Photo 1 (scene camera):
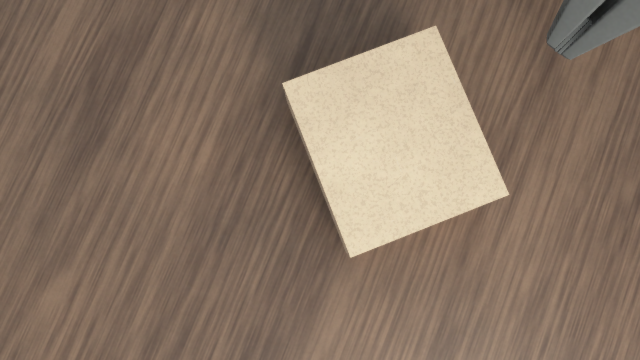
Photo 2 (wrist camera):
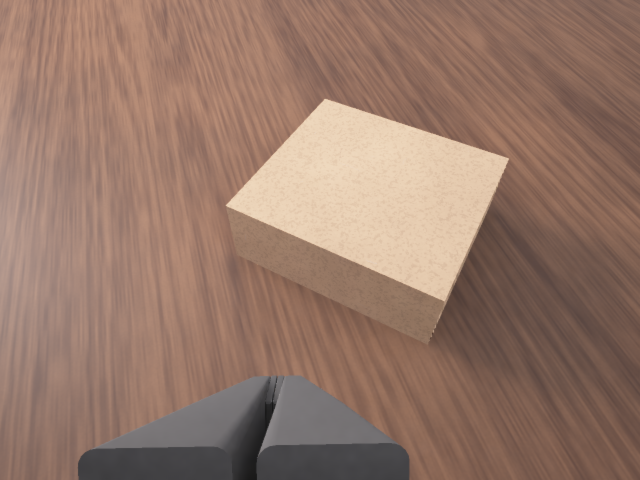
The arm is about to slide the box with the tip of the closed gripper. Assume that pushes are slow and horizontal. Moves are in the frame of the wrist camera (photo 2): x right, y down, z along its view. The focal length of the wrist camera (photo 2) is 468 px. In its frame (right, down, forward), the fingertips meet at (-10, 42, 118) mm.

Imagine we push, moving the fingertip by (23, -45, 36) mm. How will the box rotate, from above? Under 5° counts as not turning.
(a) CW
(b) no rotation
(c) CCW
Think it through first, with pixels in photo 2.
The push goes from (278, 405) to (357, 230).
In photo 2, it goes mostly up.
The center of mass is at (370, 207). Projected to the push's height, it's at (372, 189).
The push's line passes through the center of mass.
Pushing up, through the center of mass, slides it with almost no turn.
Answer: b
